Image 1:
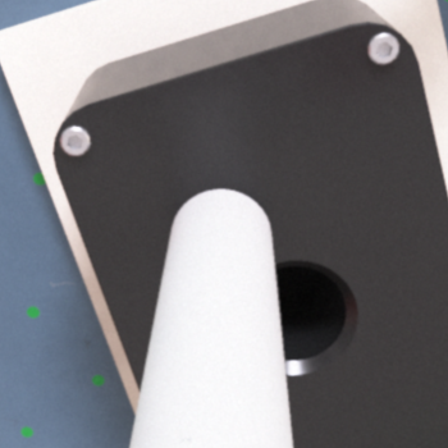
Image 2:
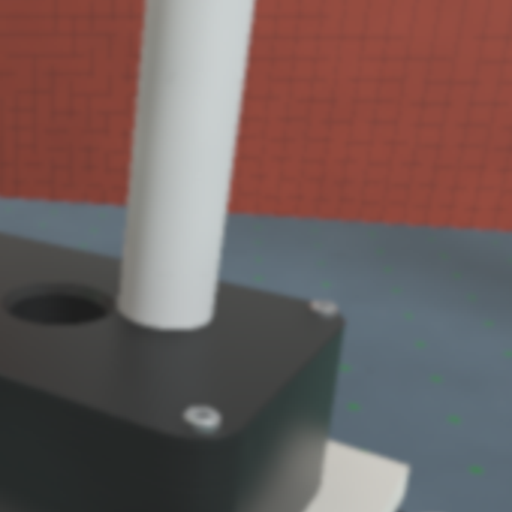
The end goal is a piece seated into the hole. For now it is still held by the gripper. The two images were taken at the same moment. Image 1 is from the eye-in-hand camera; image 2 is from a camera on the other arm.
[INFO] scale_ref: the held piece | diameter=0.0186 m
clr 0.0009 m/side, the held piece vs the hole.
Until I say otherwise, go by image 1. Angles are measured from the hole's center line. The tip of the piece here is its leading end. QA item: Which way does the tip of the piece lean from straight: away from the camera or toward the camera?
The tip leans 2° away from the camera.
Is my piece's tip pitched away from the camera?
Yes.
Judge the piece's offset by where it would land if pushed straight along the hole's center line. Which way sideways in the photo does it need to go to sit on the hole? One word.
right
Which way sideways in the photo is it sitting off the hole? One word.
left
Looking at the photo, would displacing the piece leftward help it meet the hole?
No
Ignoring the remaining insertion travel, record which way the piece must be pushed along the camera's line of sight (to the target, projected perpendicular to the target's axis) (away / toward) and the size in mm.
Away, 18.8 mm
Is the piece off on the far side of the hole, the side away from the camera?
No
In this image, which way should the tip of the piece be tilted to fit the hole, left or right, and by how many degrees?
Left, 2 degrees
